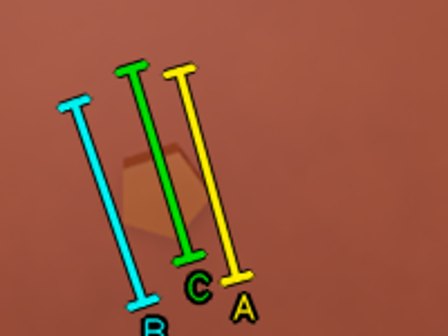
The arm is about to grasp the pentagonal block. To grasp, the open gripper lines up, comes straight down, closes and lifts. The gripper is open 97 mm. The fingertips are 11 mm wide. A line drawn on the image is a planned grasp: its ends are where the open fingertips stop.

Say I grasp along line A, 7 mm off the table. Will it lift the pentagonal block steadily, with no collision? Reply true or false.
false
